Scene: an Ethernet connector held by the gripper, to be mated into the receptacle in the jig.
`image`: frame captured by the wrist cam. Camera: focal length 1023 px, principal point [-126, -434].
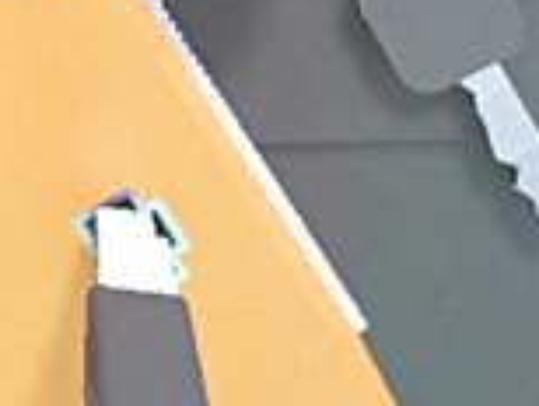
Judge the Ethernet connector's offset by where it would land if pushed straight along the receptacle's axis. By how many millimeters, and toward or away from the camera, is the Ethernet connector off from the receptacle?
1.5 mm toward the camera.
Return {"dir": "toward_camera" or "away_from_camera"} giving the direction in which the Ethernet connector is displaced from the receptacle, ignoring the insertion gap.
{"dir": "toward_camera"}
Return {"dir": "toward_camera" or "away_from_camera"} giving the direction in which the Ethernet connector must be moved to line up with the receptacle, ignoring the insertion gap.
{"dir": "away_from_camera"}
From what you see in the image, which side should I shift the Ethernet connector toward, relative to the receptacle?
The right
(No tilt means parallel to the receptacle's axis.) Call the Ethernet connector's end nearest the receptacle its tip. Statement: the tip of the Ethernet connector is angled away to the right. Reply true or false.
true
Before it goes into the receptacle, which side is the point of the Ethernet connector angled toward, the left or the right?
It's angled toward the right.
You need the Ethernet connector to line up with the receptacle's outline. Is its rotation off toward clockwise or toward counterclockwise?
It's off toward clockwise.
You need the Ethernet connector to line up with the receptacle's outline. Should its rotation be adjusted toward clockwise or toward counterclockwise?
It should be adjusted toward counterclockwise.
